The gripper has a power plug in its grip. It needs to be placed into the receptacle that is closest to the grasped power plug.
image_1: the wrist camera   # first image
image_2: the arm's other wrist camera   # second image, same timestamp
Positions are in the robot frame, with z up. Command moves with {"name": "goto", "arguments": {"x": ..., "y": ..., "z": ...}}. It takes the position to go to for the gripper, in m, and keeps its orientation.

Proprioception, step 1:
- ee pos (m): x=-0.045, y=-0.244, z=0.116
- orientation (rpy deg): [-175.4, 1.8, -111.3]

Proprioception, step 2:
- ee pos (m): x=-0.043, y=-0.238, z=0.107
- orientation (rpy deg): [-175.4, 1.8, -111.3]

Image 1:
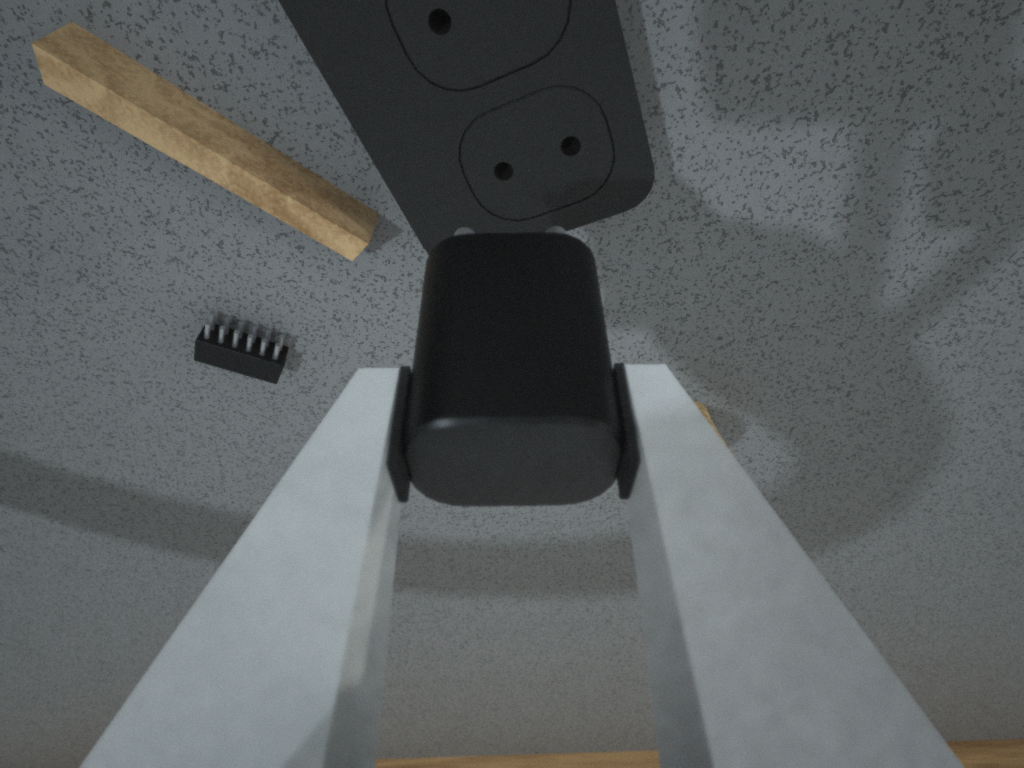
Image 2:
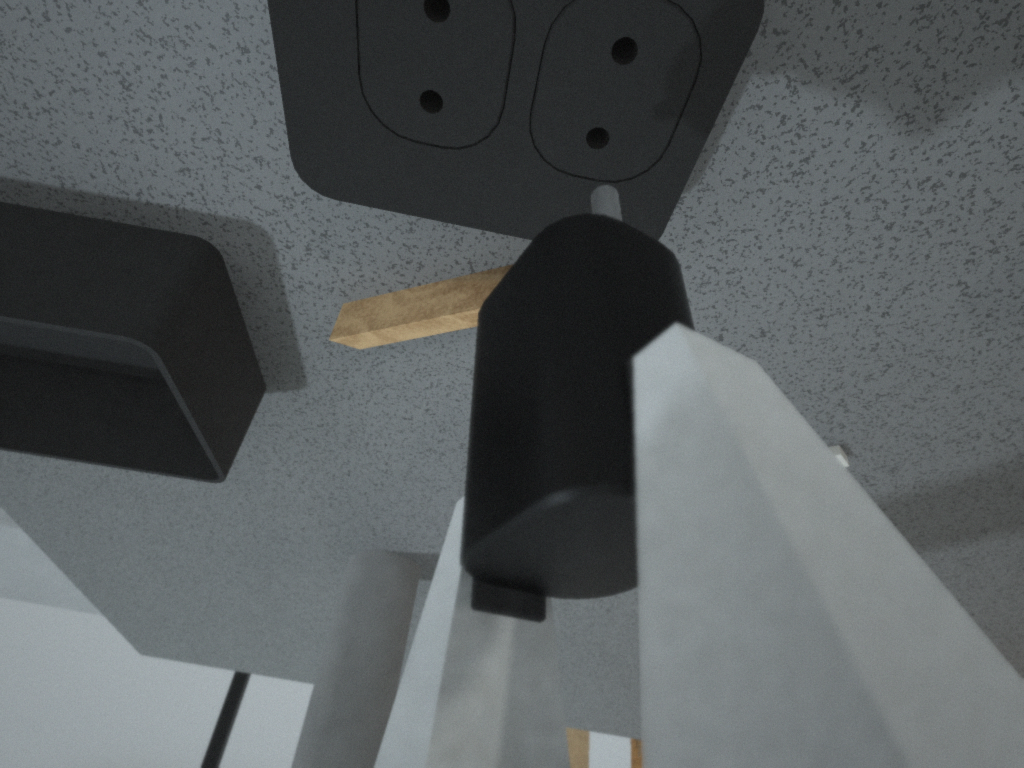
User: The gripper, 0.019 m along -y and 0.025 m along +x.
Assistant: {"name": "goto", "arguments": {"x": -0.018, "y": -0.257, "z": 0.107}}
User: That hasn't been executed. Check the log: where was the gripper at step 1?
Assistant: x=-0.045, y=-0.244, z=0.116
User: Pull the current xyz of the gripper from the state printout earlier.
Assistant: x=-0.043, y=-0.238, z=0.107
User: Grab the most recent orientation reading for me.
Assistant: [-175.4, 1.8, -111.3]
